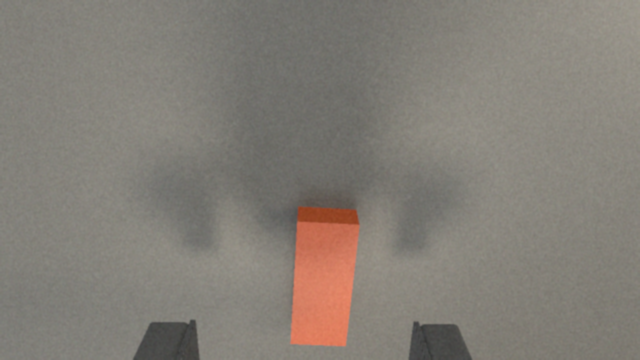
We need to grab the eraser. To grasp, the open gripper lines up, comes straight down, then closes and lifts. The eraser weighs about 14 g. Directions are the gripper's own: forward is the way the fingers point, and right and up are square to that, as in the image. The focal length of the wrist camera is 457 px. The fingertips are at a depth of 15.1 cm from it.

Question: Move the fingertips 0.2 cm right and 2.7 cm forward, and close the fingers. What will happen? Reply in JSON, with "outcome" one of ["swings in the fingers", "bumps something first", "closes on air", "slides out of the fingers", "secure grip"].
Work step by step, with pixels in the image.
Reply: Open fingertips: (220, 289) and (402, 291)
Their height above the table: 1.7 cm
Way in: clear.
Between the pads: nothing. They close 0.5 cm short of it.
Answer: {"outcome": "closes on air"}
